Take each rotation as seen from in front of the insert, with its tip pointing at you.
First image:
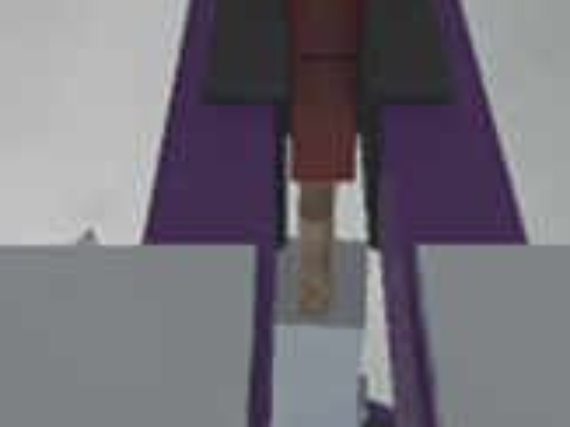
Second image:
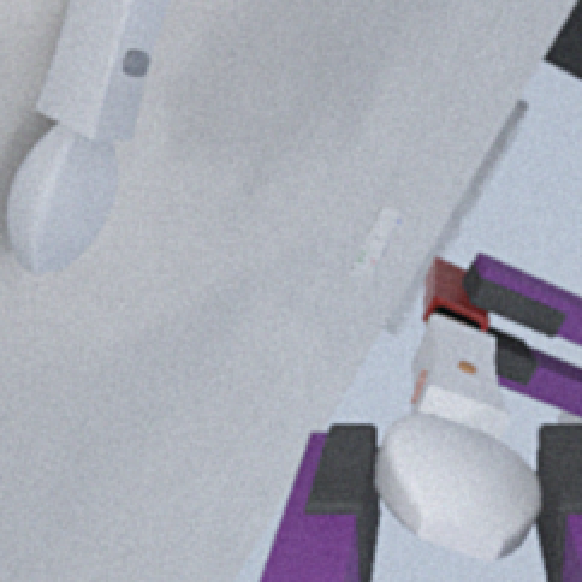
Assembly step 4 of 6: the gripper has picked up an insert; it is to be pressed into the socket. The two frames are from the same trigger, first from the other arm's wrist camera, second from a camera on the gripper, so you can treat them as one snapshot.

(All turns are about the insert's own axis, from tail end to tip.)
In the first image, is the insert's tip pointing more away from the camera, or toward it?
toward
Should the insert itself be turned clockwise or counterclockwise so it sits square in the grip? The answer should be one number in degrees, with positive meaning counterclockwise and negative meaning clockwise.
-22
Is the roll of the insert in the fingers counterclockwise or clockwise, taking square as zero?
counterclockwise
